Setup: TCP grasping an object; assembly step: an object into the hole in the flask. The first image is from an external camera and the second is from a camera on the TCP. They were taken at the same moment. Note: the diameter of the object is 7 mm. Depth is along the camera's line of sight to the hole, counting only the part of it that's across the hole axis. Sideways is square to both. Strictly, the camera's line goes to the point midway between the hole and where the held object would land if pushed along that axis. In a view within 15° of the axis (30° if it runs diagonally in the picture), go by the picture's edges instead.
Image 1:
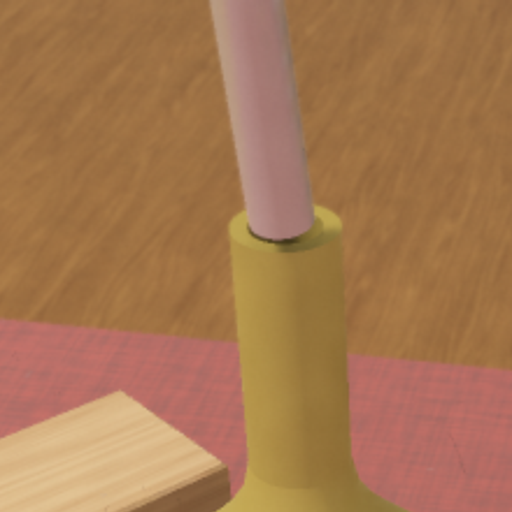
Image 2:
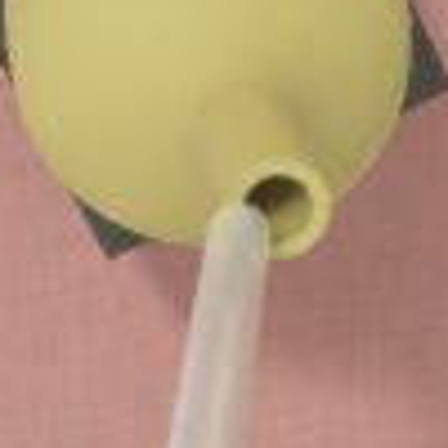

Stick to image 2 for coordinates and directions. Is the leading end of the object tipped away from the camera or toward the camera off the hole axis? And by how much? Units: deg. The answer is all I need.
away, 4°
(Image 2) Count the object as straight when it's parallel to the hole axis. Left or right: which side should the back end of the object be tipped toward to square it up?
Right
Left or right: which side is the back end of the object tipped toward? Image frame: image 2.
Left
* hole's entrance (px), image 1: x=285, y=226
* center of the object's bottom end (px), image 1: x=281, y=219
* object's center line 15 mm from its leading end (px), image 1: x=262, y=97
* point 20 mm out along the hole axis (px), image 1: x=274, y=50
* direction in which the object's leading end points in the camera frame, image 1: [0.00, 0.68, 0.73]
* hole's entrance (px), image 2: x=277, y=209
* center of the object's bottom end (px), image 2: x=239, y=233
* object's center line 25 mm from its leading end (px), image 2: x=226, y=315
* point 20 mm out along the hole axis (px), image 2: x=303, y=272
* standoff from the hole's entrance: 3.4 mm
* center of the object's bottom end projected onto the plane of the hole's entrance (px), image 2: x=235, y=223
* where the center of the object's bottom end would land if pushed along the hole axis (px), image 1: x=283, y=247
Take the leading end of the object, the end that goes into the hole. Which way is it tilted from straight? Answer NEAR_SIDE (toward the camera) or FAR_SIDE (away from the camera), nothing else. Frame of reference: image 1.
FAR_SIDE
